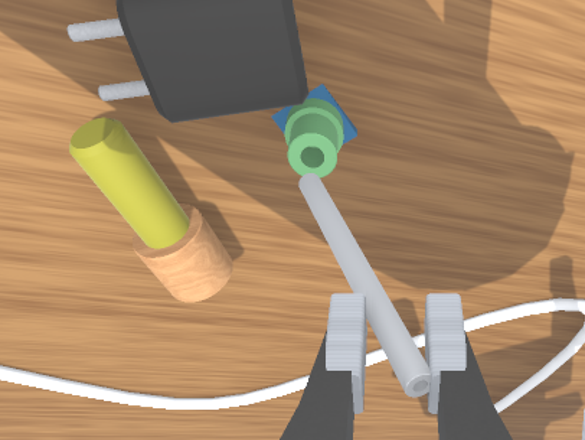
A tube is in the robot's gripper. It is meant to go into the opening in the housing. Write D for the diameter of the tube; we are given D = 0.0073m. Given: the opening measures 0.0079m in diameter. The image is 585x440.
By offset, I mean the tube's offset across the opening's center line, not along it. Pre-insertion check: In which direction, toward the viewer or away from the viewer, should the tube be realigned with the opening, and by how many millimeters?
Toward the viewer, 4.3 mm
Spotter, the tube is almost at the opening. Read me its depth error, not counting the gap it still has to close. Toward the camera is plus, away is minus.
-4.3 mm
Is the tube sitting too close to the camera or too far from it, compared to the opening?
Too far
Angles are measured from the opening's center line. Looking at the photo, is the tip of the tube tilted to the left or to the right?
To the left.
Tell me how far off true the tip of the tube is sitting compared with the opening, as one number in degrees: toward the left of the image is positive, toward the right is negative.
17°
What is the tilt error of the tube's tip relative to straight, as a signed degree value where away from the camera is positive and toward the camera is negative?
+4°
